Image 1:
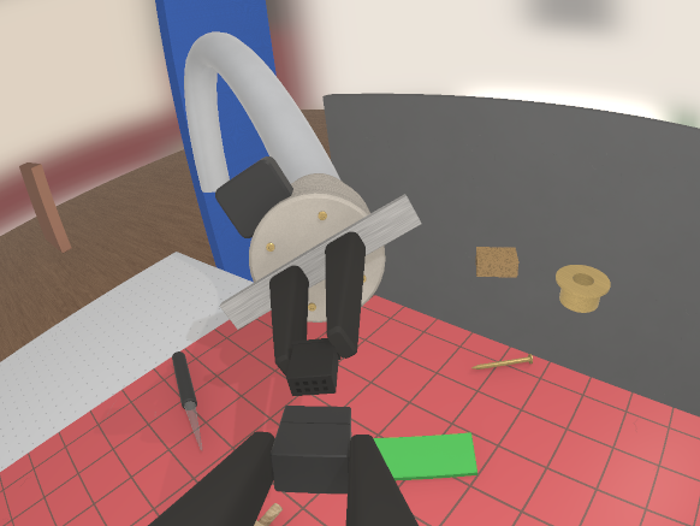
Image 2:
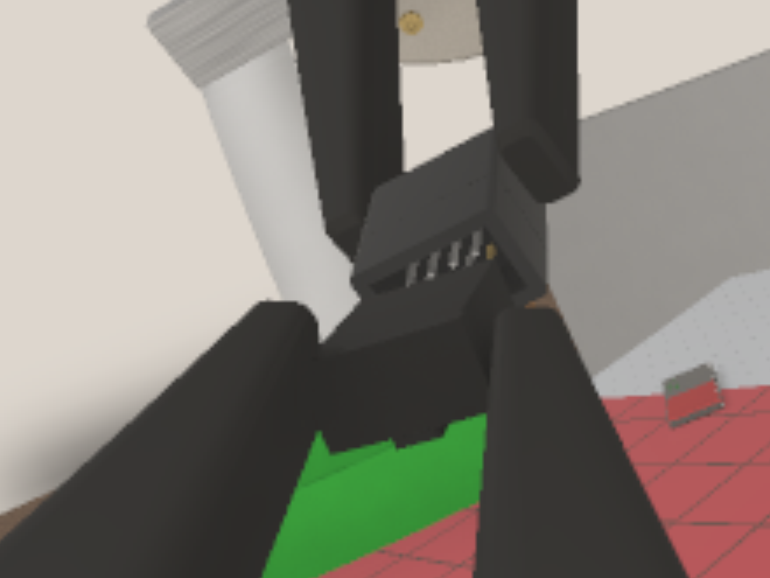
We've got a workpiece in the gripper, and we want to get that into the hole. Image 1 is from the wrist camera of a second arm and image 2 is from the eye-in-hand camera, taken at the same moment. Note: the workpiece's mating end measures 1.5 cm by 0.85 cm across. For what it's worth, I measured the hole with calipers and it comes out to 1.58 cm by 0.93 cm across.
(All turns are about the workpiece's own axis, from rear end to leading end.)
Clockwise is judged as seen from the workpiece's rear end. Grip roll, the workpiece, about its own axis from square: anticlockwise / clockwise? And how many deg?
Anticlockwise, 21°
